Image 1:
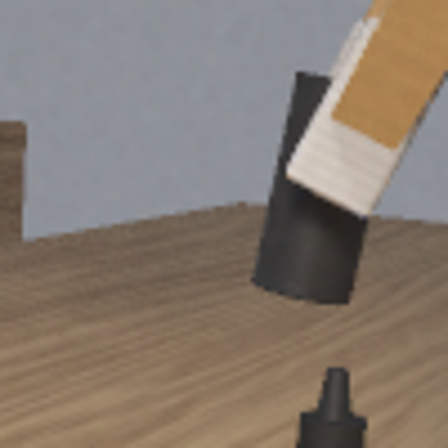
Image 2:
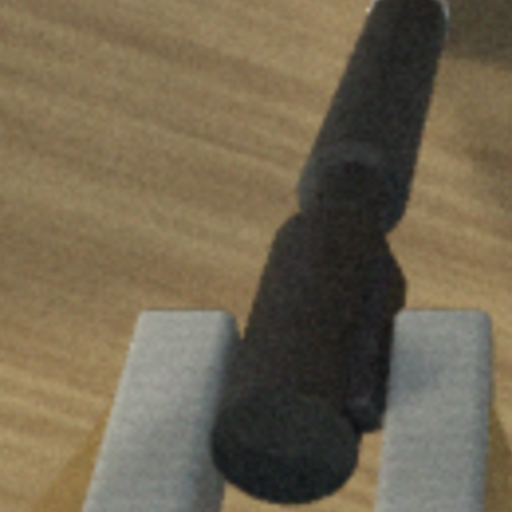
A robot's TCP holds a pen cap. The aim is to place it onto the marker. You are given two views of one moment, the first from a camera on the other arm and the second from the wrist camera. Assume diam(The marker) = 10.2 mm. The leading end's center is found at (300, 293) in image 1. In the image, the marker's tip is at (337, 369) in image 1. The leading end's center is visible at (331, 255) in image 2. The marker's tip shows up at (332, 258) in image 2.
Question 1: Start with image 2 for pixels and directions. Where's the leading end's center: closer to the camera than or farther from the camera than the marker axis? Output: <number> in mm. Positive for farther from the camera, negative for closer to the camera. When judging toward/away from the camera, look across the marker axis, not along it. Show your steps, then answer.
Image 2: leading end at (331, 255), marker at (332, 258)
Image 1: leading end at (300, 293), marker at (337, 369)
Let g be the gap along the axis, d the offset away from image 2's camera, and s the offset to the right in image 2
s ≈ -0.2 mm
In image 2 it looks -0.3 mm out along the axis: 0.5 g + 0.86 d = -0.3
In image 1 it looks 10.0 mm out along the axis: 0.98 g - 0.05 d + 0.19 s = 10.0
Solving: g = 9.9 mm, d = -6.1 mm
Answer: -6.1

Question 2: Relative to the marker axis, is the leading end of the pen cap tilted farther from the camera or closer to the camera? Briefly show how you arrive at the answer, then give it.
If it were straight, the pen cap would be seen about 30° from end-on
It's seen about 38° from end-on
Its tail end leans 38 - 30 = 8° farther from the camera, so its leading end points closer to the camera
Answer: closer
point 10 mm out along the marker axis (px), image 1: (344, 297)
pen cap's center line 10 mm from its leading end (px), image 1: (316, 222)
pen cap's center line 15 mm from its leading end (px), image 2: (309, 345)
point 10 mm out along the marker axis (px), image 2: (318, 302)
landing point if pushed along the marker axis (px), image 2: (344, 214)
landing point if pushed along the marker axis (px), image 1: (294, 363)

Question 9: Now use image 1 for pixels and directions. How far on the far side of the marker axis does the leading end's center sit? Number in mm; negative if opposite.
1.5

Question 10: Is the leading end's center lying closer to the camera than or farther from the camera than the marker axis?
farther

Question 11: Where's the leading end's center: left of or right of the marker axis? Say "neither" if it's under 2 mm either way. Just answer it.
left
